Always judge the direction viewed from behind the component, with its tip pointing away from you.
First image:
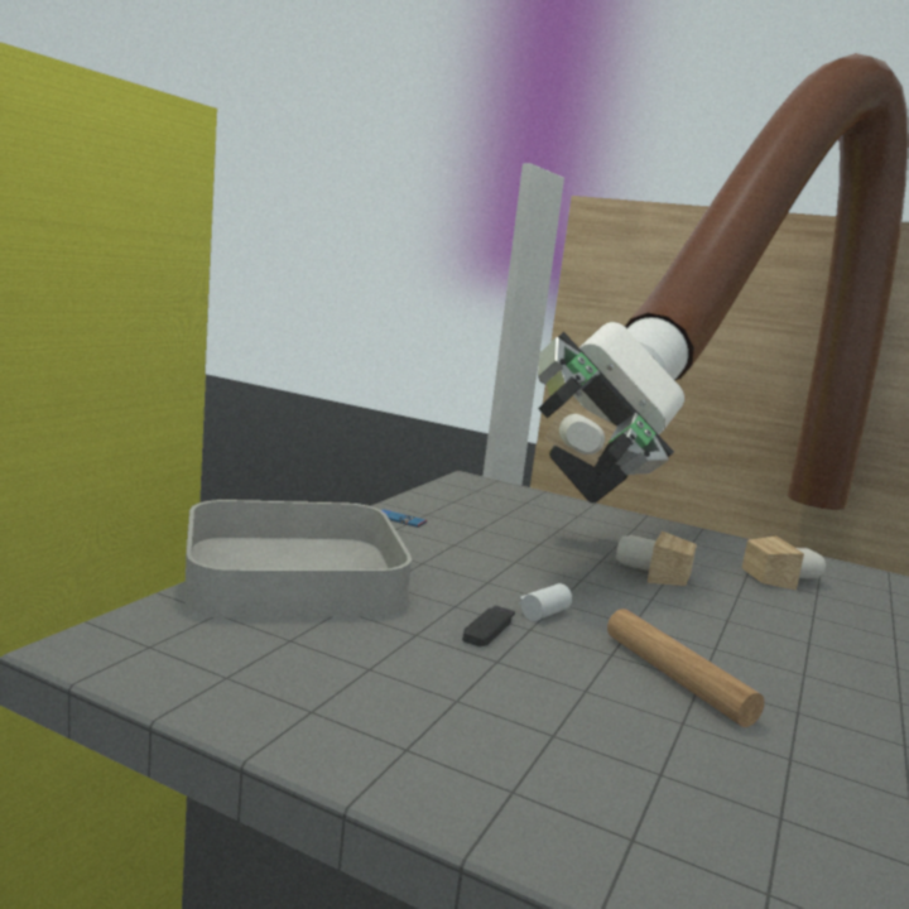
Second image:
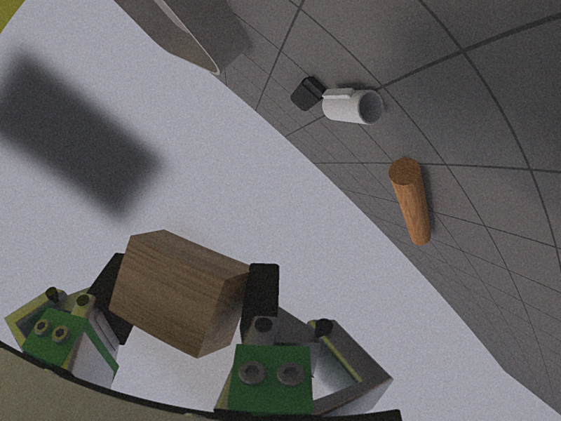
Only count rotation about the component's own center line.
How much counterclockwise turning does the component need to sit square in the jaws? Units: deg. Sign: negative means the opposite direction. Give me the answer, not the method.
19

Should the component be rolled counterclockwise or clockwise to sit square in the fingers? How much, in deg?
19 degrees counterclockwise

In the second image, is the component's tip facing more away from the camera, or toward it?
Away
